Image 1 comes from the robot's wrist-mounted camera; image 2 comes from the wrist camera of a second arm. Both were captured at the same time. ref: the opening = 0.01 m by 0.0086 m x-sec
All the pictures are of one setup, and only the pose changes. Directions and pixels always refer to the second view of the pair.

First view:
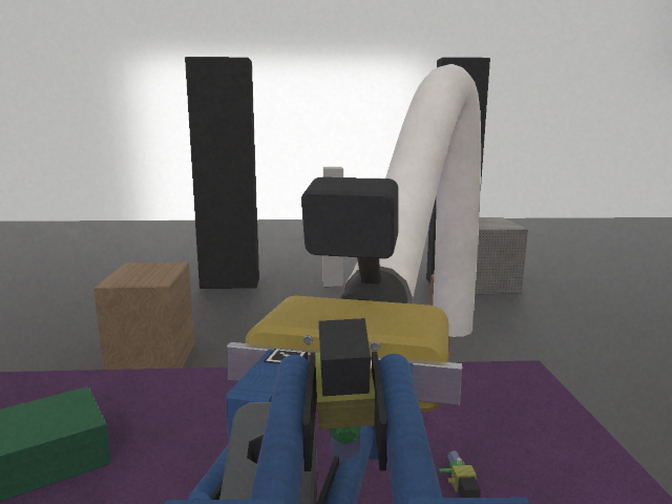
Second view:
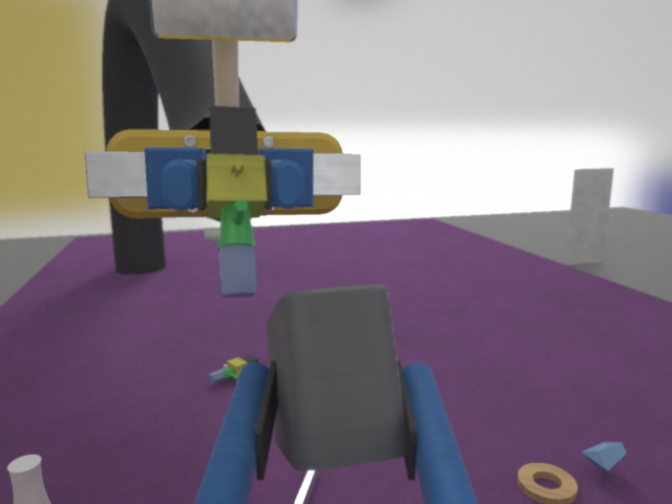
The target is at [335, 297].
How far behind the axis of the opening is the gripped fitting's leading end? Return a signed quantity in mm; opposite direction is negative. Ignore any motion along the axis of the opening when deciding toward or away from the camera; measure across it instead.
-3

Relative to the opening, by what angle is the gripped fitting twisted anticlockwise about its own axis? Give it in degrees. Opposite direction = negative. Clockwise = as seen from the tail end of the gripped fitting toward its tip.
3.7

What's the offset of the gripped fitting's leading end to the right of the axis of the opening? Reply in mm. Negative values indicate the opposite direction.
-23

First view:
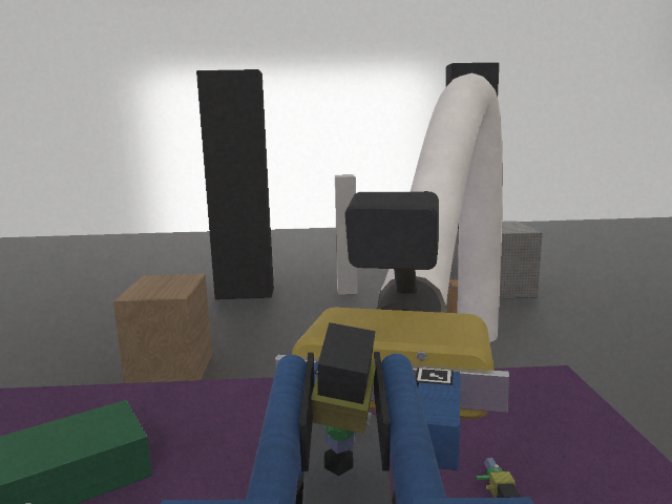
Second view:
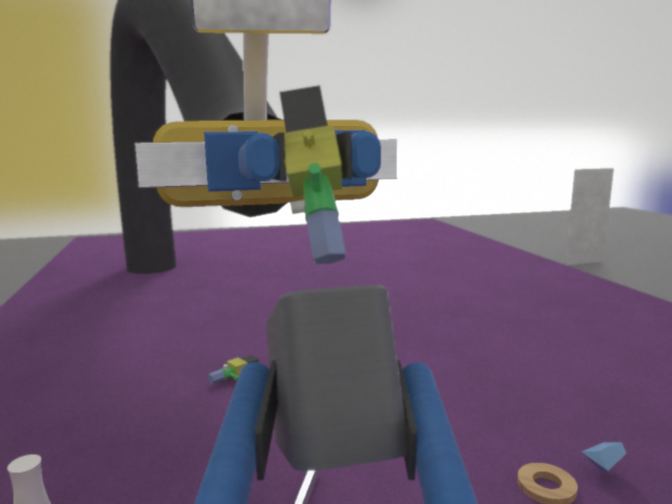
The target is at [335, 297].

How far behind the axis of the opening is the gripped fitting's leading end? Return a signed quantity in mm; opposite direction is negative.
-1

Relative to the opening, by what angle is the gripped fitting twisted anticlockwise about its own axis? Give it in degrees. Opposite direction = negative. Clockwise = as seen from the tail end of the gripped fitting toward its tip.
-11.7

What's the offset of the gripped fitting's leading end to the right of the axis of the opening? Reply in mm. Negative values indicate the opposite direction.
0

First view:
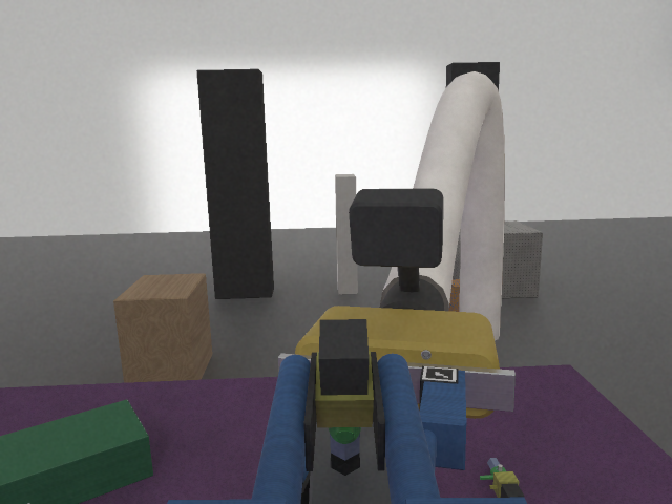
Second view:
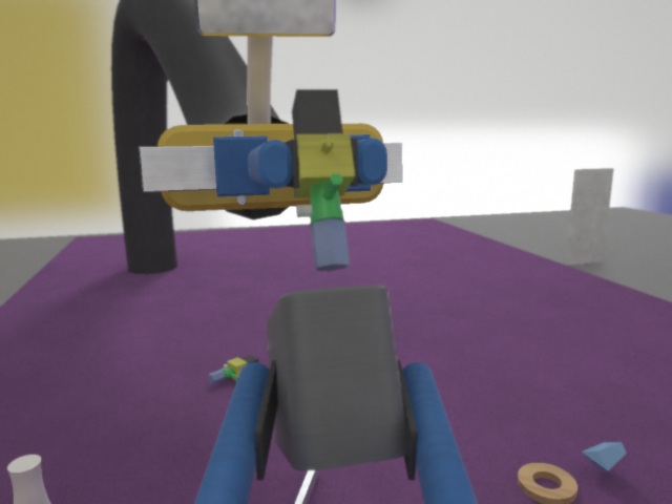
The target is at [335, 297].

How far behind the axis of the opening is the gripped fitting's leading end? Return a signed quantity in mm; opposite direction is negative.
0

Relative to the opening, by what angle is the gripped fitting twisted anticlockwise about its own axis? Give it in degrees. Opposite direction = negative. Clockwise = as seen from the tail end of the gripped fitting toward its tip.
0.0

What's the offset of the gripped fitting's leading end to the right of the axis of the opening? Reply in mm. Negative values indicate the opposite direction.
0

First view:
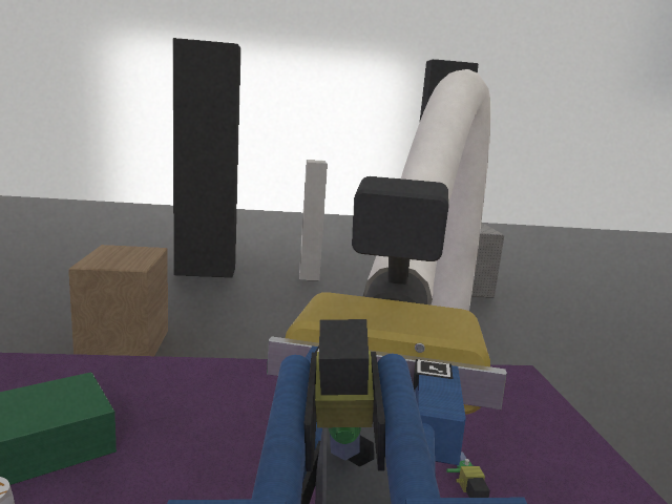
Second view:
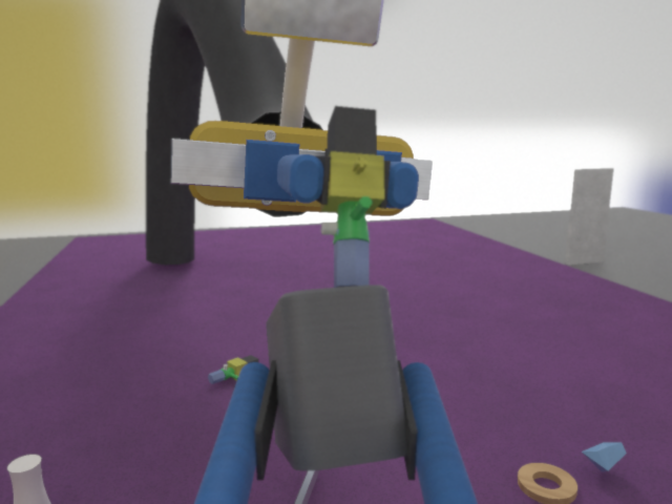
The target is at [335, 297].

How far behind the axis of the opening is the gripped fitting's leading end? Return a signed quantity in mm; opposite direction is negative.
1

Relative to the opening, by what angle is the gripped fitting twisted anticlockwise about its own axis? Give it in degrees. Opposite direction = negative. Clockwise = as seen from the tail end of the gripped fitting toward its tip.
-0.3

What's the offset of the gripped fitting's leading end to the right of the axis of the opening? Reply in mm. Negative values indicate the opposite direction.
4
